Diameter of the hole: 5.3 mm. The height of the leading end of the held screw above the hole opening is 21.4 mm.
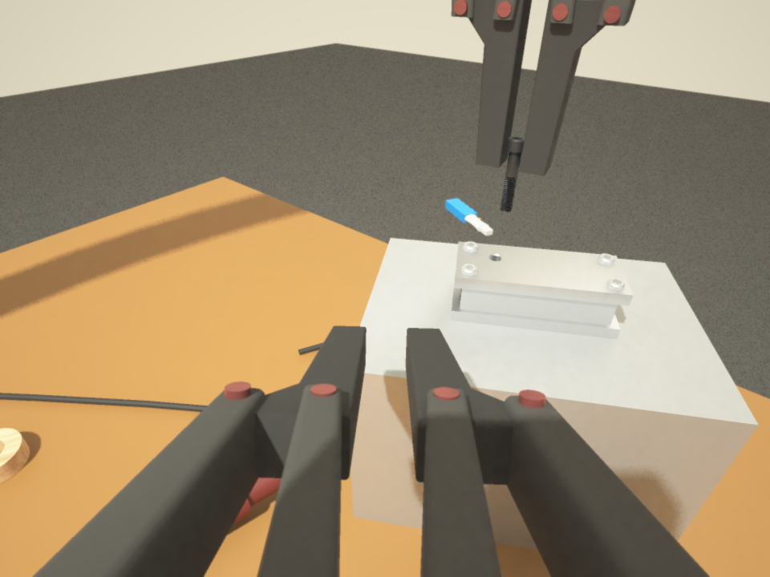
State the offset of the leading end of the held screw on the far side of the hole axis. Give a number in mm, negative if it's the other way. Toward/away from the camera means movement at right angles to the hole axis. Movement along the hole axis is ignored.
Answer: 2.6
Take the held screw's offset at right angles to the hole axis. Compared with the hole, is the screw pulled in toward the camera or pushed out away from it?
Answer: Pushed out
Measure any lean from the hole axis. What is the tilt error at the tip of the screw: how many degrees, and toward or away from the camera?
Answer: 5° toward the camera
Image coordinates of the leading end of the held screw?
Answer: (505, 210)
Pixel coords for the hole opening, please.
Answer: (495, 257)
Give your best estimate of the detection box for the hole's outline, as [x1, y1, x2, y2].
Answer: [489, 254, 501, 260]
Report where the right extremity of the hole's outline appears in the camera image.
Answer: (501, 258)
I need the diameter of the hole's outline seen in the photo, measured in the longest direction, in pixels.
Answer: 12 px
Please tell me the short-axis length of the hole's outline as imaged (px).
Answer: 6 px
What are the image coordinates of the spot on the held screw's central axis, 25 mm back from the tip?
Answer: (515, 149)
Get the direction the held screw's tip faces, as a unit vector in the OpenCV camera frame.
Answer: [-0.03, 0.87, 0.50]
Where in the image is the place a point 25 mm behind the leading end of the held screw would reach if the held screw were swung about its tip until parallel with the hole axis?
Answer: (515, 150)
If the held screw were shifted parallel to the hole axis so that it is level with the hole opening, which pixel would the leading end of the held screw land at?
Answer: (498, 254)
